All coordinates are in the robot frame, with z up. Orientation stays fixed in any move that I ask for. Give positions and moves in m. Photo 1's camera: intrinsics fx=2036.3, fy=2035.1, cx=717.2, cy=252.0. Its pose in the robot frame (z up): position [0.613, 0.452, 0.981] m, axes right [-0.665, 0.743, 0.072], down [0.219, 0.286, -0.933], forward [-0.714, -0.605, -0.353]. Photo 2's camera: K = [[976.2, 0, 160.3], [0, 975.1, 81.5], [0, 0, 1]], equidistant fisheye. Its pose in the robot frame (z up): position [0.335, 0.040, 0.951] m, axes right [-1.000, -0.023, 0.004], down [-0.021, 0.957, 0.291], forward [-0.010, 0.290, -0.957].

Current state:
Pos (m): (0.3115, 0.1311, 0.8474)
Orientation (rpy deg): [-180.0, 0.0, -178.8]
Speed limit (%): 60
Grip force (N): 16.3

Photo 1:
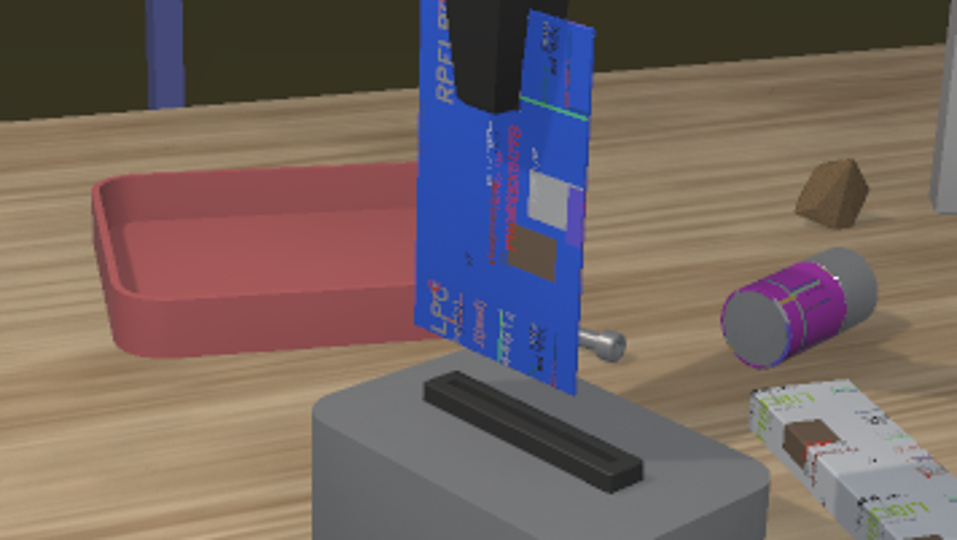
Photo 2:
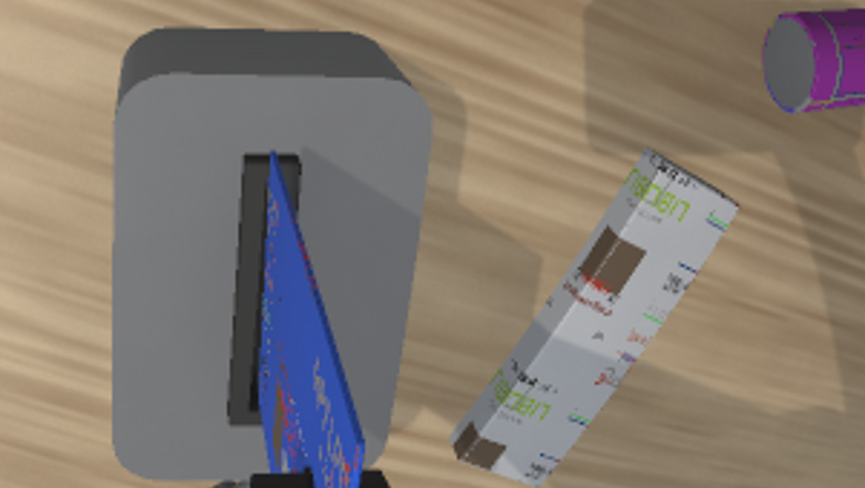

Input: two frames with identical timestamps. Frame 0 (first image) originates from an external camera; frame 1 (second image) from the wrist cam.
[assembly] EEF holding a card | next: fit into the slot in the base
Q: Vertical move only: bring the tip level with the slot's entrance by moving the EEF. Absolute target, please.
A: (0.3115, 0.1311, 0.8358)
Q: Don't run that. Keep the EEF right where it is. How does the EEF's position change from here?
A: (0.0000, 0.0000, 0.0000)
